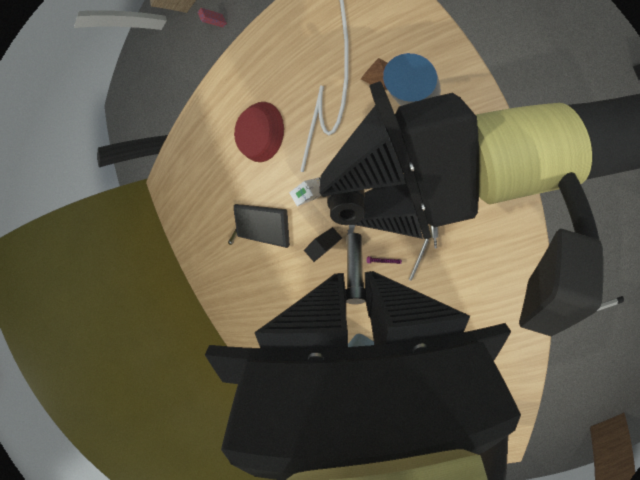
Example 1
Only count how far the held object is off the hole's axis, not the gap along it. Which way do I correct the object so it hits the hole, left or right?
left
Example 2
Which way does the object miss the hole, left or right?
right
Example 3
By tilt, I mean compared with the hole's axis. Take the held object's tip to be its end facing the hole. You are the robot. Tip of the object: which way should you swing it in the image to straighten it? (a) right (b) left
b
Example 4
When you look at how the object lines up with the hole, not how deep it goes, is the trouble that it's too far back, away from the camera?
Yes
